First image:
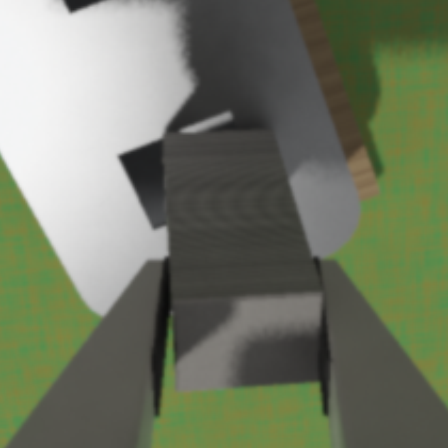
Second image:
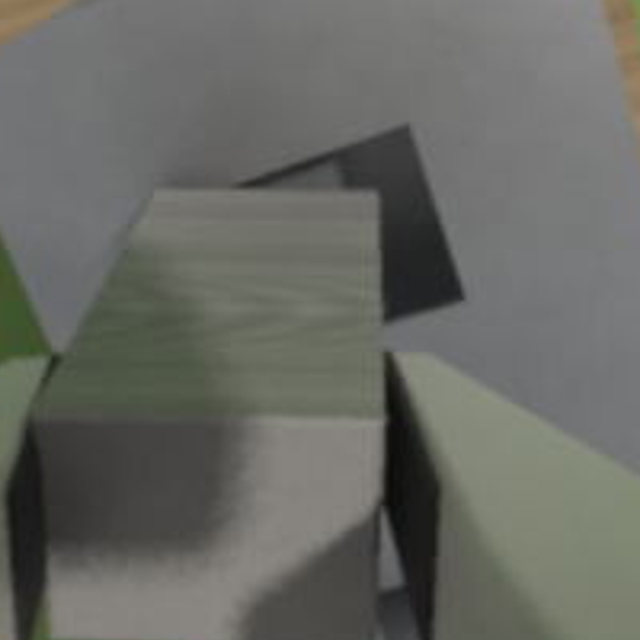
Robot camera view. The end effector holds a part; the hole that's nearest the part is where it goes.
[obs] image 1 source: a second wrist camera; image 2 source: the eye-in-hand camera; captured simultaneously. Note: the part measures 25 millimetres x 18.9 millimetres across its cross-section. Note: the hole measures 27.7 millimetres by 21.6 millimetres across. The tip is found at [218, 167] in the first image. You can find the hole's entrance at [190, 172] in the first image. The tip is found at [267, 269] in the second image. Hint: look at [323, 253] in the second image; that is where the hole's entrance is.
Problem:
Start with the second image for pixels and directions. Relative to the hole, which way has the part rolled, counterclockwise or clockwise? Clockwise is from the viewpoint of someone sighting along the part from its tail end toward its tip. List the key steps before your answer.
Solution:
Across its tip, its midline runs from [164, 267] to [371, 271]
Matched to the hole, that would run from [171, 302] to [365, 235]
So it's rolled about 20° clockwise
So: clockwise
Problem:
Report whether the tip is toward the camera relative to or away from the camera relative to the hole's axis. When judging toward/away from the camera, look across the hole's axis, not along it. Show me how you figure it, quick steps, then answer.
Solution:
The second image: tip at [267, 269], hole at [323, 253]
The first image: tip at [218, 167], hole at [190, 172]
Let g be the gap along the axis, d the offset away from the second image's camera, and s the offset to the right in the second image
s ≈ -6.1 mm
In the second image it looks 2.5 mm out along the axis: 0.27 g + 0.96 d + 0.06 s = 2.5
In the first image it looks -0.5 mm out along the axis: 0.45 g - 0.87 d - 0.19 s = -0.5
Solving: g = 1.4 mm, d = 2.6 mm
So: away
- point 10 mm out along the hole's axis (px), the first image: [192, 192]
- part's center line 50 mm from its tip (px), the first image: [238, 286]
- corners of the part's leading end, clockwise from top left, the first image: [164, 134], [270, 129], [269, 199], [167, 204]
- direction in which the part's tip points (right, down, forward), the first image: [-0.11, -0.46, 0.88]
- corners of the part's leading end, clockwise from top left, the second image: [161, 191], [373, 194], [368, 344], [166, 340]
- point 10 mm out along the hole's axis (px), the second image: [320, 278]
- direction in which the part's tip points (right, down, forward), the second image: [0.07, -0.42, 0.90]
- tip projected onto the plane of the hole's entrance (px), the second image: [267, 266]
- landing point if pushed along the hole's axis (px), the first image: [217, 165]
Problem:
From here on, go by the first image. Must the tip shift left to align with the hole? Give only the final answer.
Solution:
yes
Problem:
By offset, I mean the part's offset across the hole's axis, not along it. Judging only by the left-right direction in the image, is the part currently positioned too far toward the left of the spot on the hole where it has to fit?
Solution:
No
